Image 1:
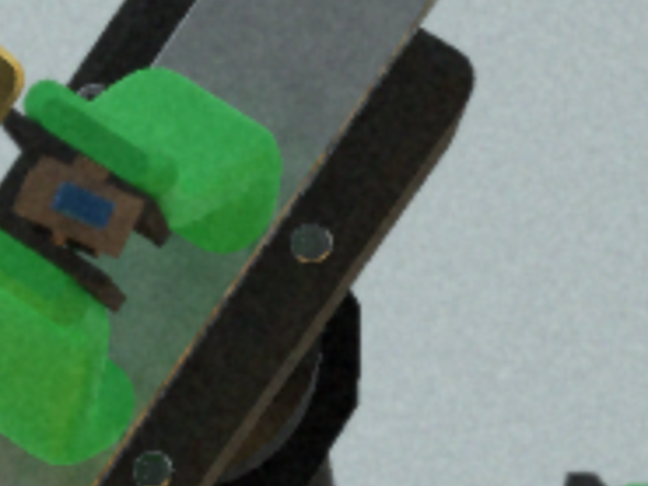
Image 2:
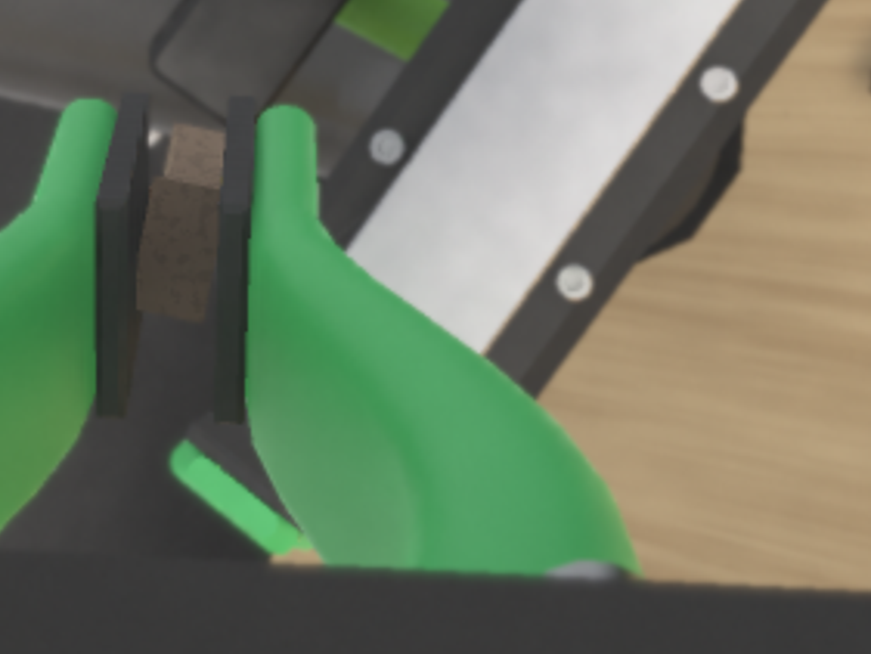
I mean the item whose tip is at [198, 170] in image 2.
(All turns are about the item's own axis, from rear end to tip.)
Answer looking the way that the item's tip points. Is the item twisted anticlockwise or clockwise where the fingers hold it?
clockwise
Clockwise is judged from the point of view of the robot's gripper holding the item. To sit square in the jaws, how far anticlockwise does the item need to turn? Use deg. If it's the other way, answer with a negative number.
10
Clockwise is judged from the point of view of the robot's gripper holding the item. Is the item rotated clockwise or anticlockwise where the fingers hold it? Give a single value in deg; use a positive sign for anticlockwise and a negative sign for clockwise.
-10
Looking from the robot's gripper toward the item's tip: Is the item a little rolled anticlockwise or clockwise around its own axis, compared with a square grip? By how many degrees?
clockwise, 10°
